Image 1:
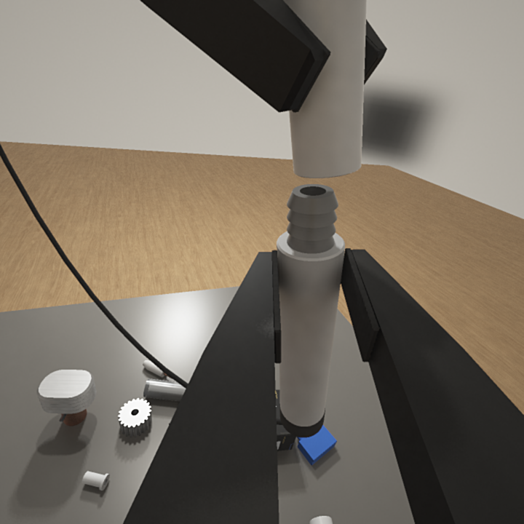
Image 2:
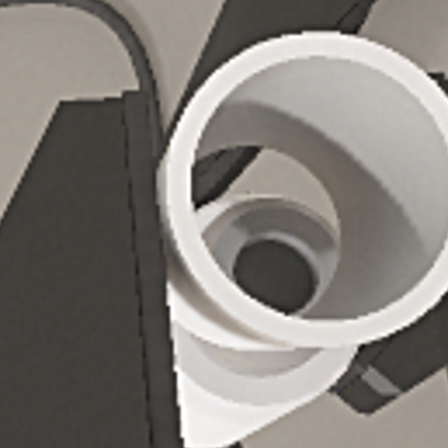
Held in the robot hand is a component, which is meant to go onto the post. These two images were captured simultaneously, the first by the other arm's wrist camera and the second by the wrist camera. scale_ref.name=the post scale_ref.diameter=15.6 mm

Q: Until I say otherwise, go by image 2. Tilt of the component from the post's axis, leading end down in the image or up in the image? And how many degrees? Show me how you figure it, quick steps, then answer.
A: Leading end at (247, 237)
30 mm back along its center line: (301, 201)
If it were straight, that would be at (289, 155)
The difference has a component of 45.8 px down in the image
At about 14.85 px/mm, that's 45.8 / 14.85 = 3.1 mm
Its tail end leans asin(3.1 / 30) = 6° that way, so its leading end points up in the image
=> up, 6°
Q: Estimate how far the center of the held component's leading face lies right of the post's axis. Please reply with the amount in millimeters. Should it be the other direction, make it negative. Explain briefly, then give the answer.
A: Leading end at (247, 237), post at (276, 273)
Gap along the axis ≈ 6.1 mm
Pushed straight on, it lands at (241, 250)
Its miss has a component of 34.1 px left
Scale that way ≈ 11.11 px/mm
Offset = 34.1 / 11.11 = 3.1 mm
=> -3.1
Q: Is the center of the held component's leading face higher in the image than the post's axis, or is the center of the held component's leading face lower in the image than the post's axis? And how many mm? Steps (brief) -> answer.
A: Leading end at (247, 237), post at (276, 273)
Gap along the axis ≈ 6.1 mm
Pushed straight on, it lands at (241, 250)
Its miss has a component of 22.8 px up in the image
Scale that way ≈ 11.05 px/mm
Offset = 22.8 / 11.05 = 2.1 mm
=> higher, 2.1 mm
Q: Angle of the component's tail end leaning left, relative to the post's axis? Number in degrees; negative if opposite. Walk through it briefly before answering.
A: Leading end at (247, 237)
30 mm back along its center line: (301, 201)
If it were straight, that would be at (289, 155)
The difference has a component of 10.4 px right
At about 15.18 px/mm, that's 10.4 / 15.18 = 0.7 mm
Its tail end leans asin(0.7 / 30) = 1° that way, so its leading end points left
=> -1
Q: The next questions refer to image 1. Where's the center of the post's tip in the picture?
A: (312, 190)
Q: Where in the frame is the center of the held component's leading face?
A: (326, 169)
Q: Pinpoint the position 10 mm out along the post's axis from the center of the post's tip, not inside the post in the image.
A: (314, 156)
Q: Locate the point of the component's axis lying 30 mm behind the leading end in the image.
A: (323, 41)
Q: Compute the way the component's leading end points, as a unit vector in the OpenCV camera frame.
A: [0.13, 0.86, 0.49]
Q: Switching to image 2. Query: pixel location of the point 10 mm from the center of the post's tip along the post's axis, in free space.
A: (289, 253)
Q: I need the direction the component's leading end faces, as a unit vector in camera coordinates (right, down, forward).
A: [-0.03, 0.18, 0.98]
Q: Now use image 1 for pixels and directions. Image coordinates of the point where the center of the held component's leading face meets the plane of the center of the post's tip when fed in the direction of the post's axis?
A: (325, 189)
